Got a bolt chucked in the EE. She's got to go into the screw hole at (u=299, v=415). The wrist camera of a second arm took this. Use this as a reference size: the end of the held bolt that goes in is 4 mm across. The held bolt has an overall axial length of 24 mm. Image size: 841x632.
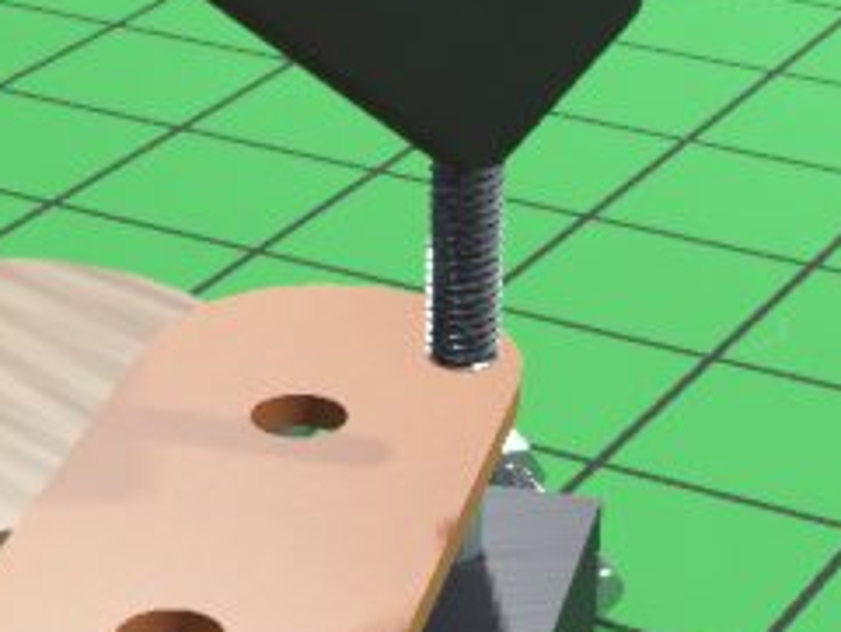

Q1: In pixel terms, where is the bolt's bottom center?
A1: (462, 357)
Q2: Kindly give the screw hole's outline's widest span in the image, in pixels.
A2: 98
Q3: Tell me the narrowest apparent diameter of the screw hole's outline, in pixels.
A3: 44
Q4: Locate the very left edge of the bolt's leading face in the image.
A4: (425, 357)
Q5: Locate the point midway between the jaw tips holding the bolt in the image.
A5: (537, 30)
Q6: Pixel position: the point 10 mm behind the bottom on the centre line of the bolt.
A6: (467, 182)
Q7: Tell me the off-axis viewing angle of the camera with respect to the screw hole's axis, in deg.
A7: 64
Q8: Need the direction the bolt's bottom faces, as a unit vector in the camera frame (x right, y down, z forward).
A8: [0.00, 0.87, 0.49]
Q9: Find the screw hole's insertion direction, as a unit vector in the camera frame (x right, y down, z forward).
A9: [0.00, 0.87, 0.49]
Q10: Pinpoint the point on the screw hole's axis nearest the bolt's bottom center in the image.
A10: (298, 310)
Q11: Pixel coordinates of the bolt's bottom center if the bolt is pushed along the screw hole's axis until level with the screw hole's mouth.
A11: (460, 465)
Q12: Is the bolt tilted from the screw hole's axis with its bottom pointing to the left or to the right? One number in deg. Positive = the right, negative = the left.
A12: 0
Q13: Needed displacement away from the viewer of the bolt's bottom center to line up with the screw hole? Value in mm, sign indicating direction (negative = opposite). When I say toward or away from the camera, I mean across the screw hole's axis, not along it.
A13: 6
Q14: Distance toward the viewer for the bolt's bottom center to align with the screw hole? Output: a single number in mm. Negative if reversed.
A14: -6
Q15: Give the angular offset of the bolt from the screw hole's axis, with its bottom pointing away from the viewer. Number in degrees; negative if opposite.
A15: 0
